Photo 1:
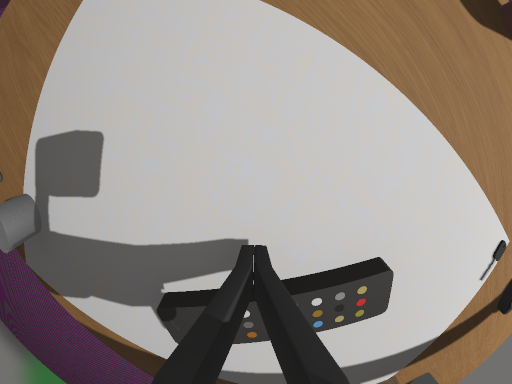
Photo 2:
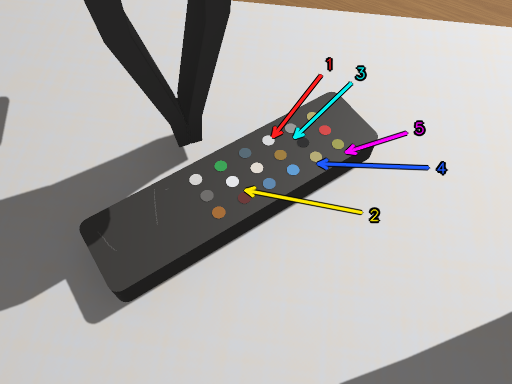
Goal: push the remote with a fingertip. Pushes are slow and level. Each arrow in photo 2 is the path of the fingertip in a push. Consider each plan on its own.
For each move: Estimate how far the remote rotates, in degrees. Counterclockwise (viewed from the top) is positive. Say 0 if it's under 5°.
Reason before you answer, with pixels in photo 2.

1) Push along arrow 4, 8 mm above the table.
Center of mass: [238, 186]
Path: [427, 167] to [318, 163]
Looking along the push, its line passes 18 mm right of the center of mass.
Pushing on the right turns it counterclockwise.
Answer: 13

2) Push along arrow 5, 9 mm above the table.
Center of mass: [238, 186]
Path: [405, 133] to [346, 152]
The line of the push goes through the center of mass.
That leaves almost no lever to turn it.
Answer: 0

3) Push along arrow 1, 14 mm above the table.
Center of mass: [238, 186]
Path: [320, 75] to [273, 136]
Looking along the push, its line passes 1 mm right of the center of mass.
The fingertip meets that side 67° from head-on, so it slides along it, and the force ends up left of the center of mass.
That turns it clockwise.
Answer: -12
